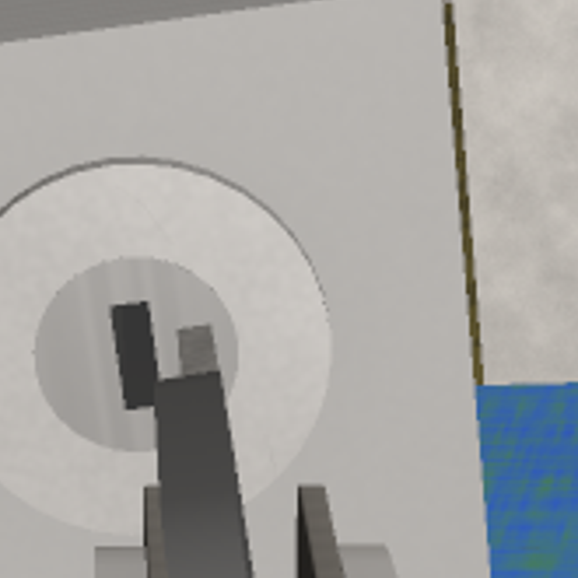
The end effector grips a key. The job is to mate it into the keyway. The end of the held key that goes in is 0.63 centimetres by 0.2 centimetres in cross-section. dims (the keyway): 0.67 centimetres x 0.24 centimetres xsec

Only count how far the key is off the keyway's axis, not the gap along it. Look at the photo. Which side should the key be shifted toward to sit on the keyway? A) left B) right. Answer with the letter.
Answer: A
